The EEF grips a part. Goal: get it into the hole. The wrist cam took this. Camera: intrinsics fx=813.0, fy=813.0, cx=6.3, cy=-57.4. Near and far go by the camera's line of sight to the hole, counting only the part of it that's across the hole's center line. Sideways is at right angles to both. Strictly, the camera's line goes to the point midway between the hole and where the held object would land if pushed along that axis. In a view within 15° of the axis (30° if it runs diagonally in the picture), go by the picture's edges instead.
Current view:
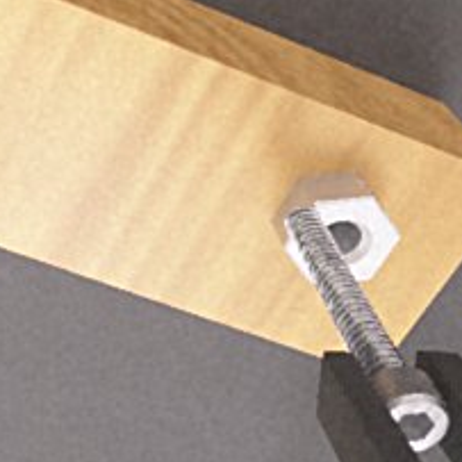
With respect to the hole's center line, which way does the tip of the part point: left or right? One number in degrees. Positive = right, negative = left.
0

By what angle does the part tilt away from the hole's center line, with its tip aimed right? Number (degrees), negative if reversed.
0

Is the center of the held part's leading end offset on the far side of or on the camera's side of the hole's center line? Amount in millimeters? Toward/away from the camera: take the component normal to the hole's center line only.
7 mm to the camera's side
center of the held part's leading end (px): (301, 219)
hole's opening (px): (343, 243)
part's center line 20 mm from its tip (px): (363, 334)
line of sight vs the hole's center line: 45°
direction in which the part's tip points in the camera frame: [-0.01, -0.33, 0.94]

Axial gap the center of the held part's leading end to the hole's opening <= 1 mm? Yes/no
yes
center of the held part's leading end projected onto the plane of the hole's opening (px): (301, 218)
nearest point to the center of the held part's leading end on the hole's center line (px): (343, 244)
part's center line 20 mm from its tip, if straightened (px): (363, 334)
